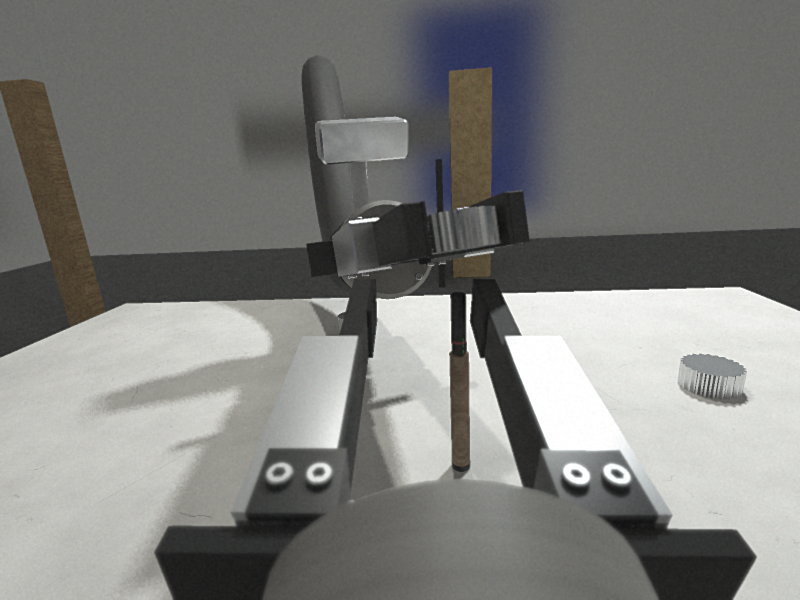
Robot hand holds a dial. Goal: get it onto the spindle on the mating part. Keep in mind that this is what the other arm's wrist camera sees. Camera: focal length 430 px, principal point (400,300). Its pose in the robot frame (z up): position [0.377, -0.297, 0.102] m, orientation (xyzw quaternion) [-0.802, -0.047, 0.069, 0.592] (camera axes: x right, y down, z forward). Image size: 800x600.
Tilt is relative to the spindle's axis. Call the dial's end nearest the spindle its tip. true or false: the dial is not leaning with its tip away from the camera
true
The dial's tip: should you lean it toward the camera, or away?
away
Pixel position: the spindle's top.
(458,293)
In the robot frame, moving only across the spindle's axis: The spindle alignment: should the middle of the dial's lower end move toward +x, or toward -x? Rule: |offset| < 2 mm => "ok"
ok
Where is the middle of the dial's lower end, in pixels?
(459,249)
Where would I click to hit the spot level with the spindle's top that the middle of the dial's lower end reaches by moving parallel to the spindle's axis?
(459,294)
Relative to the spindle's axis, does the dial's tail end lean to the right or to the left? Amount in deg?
7 degrees left
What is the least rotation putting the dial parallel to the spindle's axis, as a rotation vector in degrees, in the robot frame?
[11, 8, 0]
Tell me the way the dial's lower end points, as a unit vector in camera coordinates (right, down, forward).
[0.15, 0.99, 0.08]
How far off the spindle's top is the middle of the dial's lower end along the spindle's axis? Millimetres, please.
19.3 mm
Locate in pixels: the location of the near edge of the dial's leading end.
(458,249)
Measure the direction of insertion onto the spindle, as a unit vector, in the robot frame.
[0.00, 0.00, -1.00]
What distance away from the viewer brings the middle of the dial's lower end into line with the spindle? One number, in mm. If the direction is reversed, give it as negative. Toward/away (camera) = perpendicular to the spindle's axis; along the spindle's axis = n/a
1.8
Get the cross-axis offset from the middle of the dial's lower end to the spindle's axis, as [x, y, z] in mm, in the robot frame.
[-0.8, 1.7, 0.0]
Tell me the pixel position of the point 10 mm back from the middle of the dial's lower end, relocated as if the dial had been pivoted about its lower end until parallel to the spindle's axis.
(458,225)
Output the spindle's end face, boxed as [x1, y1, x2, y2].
[451, 291, 464, 295]
